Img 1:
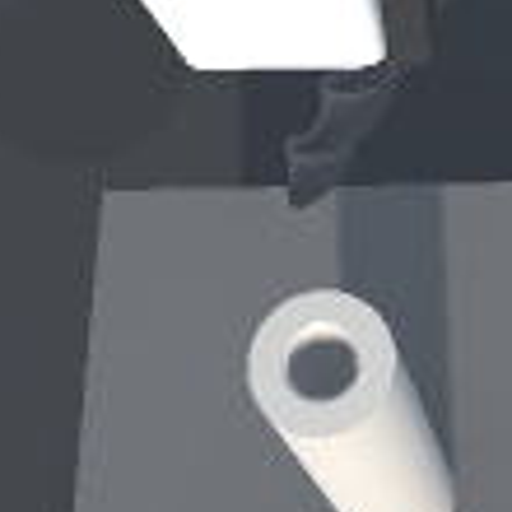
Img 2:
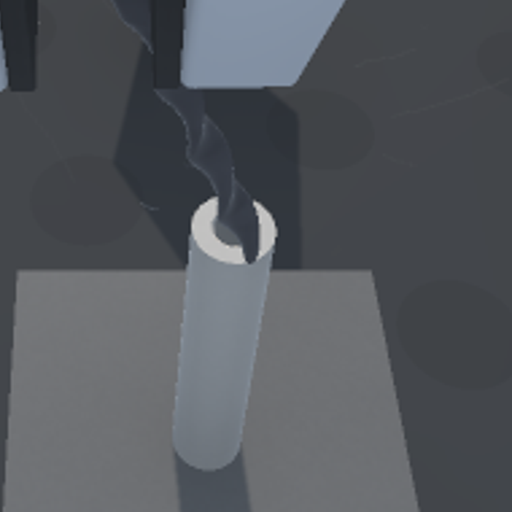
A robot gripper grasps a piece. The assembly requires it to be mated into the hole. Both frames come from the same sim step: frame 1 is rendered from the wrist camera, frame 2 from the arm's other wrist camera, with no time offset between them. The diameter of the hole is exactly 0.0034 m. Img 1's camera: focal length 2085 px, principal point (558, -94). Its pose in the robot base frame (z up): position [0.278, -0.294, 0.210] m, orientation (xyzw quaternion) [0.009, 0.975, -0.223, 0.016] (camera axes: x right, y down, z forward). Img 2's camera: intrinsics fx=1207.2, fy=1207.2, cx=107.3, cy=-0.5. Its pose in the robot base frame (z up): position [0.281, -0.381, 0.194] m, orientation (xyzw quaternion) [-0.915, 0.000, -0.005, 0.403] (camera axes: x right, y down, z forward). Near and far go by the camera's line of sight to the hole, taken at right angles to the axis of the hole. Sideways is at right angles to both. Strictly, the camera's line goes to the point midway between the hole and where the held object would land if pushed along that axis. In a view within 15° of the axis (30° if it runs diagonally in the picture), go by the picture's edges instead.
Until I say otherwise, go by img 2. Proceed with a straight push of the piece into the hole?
No. Tilt the piece's upper end 19° right and 6° away from the camera, pivoting on its leading end. Shift the piece 0.2 cm left and 0.7 cm away from the camera. Then slide it straight in.

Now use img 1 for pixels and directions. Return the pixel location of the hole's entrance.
(321, 362)

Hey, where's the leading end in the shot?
(302, 179)

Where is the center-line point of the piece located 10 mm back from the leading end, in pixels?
(348, 102)

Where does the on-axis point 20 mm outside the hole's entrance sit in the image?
(253, 244)

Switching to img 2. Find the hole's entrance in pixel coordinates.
(233, 228)

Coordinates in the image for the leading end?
(251, 247)

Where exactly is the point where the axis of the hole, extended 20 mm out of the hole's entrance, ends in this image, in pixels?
(255, 65)

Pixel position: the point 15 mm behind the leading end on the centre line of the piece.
(197, 129)

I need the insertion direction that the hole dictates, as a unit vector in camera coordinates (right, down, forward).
[-0.01, 0.74, 0.68]

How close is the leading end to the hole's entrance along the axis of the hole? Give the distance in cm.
0.7 cm

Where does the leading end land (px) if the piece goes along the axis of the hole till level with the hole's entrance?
(243, 298)

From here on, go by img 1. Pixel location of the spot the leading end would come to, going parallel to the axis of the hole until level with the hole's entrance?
(322, 223)
